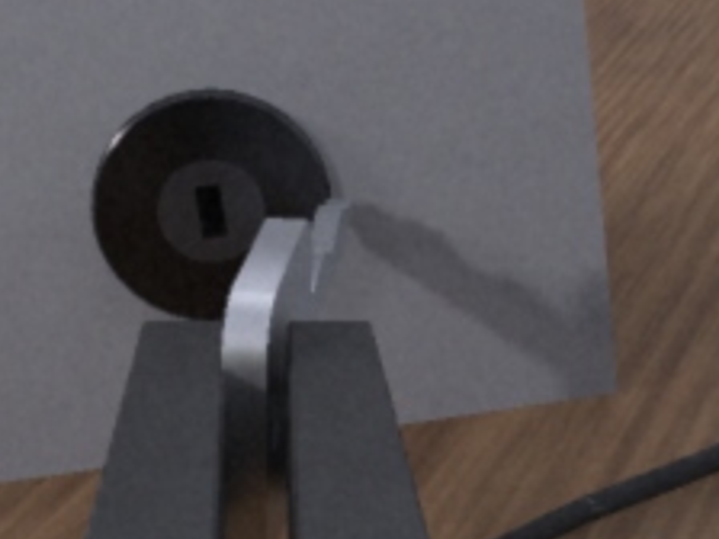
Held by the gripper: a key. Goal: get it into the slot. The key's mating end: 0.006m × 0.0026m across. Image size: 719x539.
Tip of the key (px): x=339, y=207
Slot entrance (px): x=211, y=211
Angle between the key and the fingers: 11 degrees
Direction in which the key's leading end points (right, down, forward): [0.18, -0.44, 0.88]
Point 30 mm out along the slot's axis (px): x=203, y=309
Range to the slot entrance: 19.6 cm
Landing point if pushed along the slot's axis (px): x=338, y=205
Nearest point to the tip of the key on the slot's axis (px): x=211, y=212

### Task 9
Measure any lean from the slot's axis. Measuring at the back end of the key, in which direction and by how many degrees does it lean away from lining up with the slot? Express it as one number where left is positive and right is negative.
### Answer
+10°

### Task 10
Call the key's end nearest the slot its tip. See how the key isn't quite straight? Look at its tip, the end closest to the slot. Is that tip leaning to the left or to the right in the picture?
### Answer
Right

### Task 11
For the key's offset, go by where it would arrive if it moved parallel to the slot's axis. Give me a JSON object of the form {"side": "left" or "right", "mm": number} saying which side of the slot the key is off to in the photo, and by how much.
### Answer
{"side": "right", "mm": 14.3}

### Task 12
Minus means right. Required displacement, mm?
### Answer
14.3 mm

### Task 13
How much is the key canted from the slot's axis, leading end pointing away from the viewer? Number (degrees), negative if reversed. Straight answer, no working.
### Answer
-3

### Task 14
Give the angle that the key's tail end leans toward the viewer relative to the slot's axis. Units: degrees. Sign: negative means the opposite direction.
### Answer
-3
